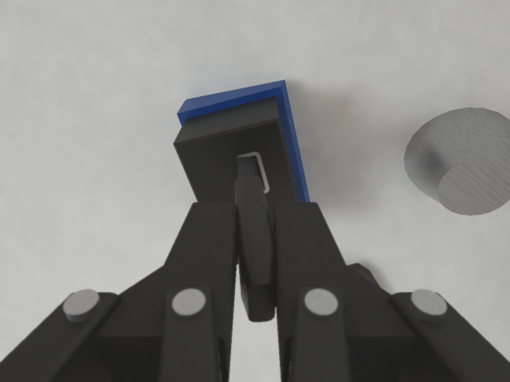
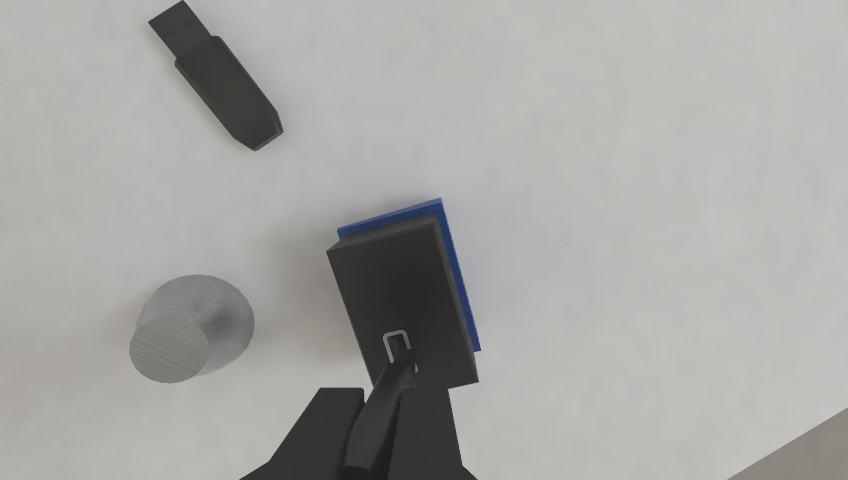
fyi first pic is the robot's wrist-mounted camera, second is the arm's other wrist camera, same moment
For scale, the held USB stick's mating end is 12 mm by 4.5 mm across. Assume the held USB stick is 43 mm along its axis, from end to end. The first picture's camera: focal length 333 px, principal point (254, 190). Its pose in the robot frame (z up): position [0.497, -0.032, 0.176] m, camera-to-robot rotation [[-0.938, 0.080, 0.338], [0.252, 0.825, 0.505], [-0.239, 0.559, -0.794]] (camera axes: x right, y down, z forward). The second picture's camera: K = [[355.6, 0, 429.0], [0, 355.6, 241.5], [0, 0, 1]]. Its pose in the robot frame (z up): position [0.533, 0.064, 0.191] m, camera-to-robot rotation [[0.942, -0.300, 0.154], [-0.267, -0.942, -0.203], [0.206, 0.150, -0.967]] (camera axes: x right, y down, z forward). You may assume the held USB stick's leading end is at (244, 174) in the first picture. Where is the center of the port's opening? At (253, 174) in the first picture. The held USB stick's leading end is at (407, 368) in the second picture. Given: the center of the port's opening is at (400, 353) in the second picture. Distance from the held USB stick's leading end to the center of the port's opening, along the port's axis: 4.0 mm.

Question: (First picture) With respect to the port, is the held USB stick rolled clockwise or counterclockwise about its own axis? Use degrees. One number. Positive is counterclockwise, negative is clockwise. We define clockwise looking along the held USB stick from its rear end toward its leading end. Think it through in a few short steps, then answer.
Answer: Across its leading end, its midline runs from (236, 174) to (252, 174)
Matched to the port, that would run from (237, 176) to (252, 172)
So it's rolled about 15° clockwise
So: -15

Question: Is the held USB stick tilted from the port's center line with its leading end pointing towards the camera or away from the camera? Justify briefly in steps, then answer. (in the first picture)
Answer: Leading end at (244, 174)
30 mm back along its center line: (254, 250)
If it were straight, that would be at (240, 242)
The difference has a component of 8.5 px away from the camera
At about 3.57 px/mm, that's 8.5 / 3.57 = 2.4 mm
Its rear end leans asin(2.4 / 30) = 5° that way, so its leading end points towards the camera
So: towards

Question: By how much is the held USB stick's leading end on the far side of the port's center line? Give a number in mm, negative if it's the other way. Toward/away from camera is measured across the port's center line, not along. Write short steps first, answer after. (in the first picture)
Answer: The first picture: leading end at (244, 174), port at (253, 174)
The second picture: leading end at (407, 368), port at (400, 353)
Let g be the gap along the axis, d the offset away from the first picture's camera, and s the offset to the right in the first picture
s ≈ -2.6 mm
In the first picture it looks 0.0 mm out along the axis: 0.48 g + 0.88 d + 0.02 s = 0.0
In the second picture it looks 3.5 mm out along the axis: 0.51 g - 0.84 d + 0.16 s = 3.5
Solving: g = 4.1 mm, d = -2.2 mm
So: -2.2

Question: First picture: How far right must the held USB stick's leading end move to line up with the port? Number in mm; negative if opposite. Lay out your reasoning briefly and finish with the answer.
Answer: Leading end at (244, 174), port at (253, 174)
Gap along the axis ≈ 4.0 mm
Pushed straight in, it lands at (245, 168)
Its miss has a component of 8.5 px left
Scale that way ≈ 3.32 px/mm
Offset = 8.5 / 3.32 = 2.6 mm
So: 2.6

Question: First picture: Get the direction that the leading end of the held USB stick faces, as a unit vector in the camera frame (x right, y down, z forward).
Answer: [-0.10, -0.59, 0.80]

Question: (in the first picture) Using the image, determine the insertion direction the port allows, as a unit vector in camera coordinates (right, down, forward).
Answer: [0.00, -0.52, 0.85]

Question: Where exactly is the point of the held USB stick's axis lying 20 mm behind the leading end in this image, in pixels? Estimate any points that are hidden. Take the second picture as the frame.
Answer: (390, 411)

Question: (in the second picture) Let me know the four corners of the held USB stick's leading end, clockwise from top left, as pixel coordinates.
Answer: (399, 348), (415, 348), (415, 388), (400, 387)

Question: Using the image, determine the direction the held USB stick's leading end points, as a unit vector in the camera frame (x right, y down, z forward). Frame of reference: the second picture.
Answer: [0.13, -0.14, 0.98]

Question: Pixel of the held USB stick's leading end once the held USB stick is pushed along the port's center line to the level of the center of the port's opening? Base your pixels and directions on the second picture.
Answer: (409, 360)

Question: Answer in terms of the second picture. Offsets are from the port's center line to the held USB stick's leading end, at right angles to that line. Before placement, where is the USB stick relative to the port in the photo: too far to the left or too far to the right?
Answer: It's too far to the right.
